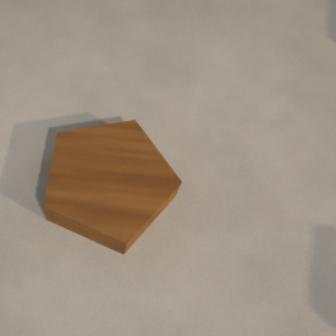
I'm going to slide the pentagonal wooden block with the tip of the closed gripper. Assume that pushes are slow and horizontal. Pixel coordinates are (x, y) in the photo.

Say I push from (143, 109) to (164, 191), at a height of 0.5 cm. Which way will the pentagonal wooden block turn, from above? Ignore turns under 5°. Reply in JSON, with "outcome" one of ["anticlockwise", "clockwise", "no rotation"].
{"outcome": "clockwise"}
